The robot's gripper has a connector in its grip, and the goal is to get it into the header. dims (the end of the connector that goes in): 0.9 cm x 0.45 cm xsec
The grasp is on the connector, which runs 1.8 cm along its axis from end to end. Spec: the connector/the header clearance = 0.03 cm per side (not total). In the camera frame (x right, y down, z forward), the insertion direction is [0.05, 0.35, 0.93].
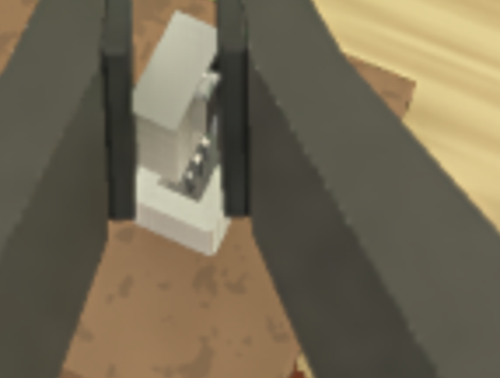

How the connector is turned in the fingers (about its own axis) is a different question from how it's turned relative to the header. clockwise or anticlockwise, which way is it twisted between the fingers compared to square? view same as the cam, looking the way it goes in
clockwise
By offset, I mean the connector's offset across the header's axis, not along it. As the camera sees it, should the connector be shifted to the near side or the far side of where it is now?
the far side
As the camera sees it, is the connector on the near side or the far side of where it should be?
the near side
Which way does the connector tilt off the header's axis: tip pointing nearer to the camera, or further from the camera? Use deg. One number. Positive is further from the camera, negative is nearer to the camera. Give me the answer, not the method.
-1
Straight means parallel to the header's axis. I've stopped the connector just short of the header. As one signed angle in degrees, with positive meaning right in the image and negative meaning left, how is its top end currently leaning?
2°
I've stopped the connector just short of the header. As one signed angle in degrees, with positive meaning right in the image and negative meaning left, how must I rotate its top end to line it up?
-2°
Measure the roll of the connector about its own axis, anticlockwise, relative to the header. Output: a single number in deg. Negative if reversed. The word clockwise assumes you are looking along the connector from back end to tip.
-1
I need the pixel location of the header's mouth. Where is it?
(196, 153)
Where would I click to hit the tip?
(177, 136)
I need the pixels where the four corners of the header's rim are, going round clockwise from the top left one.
(193, 105), (236, 123), (199, 202), (156, 183)
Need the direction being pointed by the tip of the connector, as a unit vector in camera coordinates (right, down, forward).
[0.02, 0.37, 0.93]
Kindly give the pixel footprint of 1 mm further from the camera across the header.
9.1
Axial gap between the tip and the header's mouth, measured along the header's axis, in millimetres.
9 mm
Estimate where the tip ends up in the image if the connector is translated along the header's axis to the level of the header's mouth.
(181, 164)
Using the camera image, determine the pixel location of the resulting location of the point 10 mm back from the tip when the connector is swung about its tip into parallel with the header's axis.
(173, 103)
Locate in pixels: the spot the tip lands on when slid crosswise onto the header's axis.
(194, 125)
